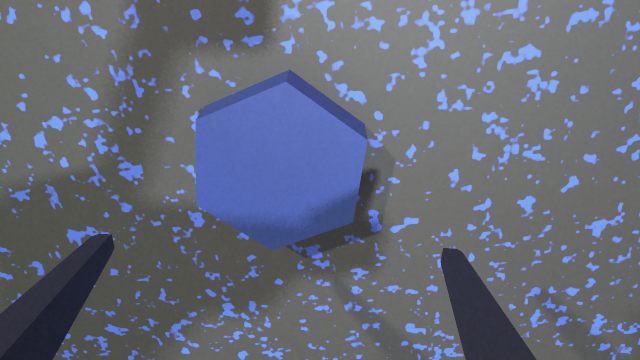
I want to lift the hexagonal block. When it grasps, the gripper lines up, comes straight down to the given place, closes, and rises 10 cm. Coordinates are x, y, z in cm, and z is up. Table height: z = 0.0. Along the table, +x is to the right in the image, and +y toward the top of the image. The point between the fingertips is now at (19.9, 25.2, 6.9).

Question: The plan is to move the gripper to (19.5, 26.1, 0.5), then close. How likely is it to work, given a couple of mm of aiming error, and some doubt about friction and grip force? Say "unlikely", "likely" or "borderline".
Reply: borderline
